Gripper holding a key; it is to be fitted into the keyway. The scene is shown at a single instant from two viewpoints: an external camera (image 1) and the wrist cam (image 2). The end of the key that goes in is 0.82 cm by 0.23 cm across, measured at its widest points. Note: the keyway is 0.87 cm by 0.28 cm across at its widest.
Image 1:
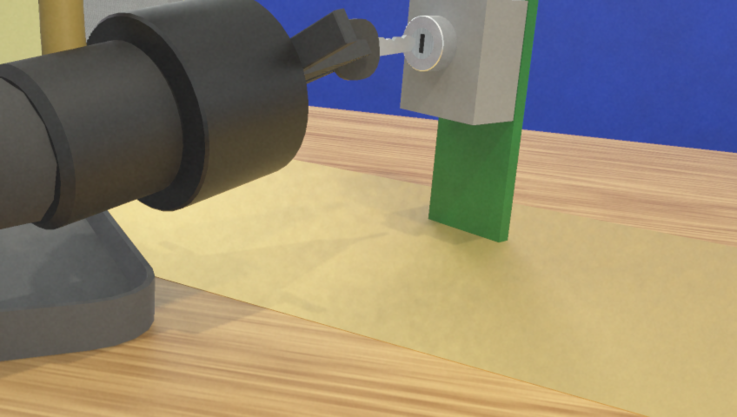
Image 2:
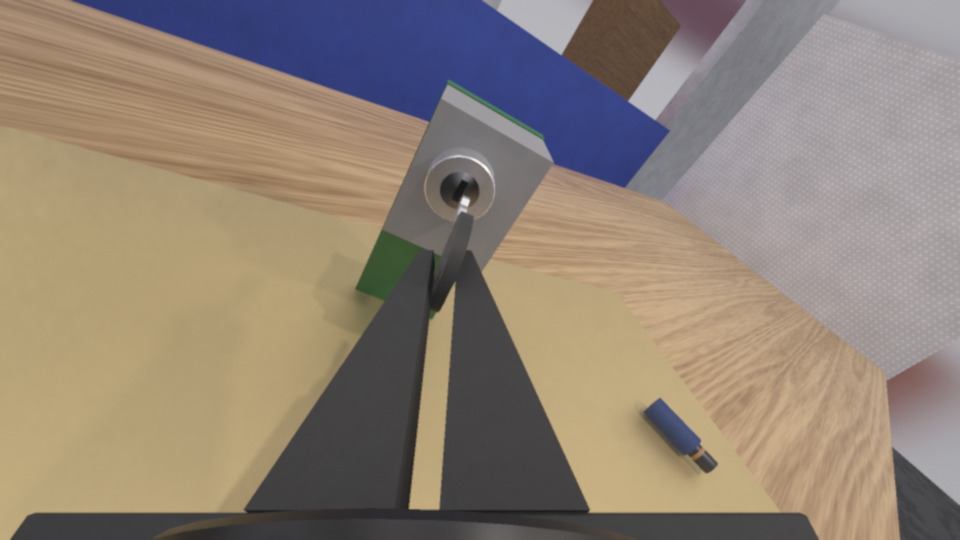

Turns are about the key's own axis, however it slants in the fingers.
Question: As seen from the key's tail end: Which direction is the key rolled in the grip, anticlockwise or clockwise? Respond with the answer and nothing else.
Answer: clockwise
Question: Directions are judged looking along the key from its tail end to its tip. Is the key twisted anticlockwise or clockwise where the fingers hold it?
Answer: clockwise
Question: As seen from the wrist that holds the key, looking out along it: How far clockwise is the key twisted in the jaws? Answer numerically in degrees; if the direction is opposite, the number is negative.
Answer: 21.9
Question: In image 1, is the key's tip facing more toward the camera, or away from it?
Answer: away
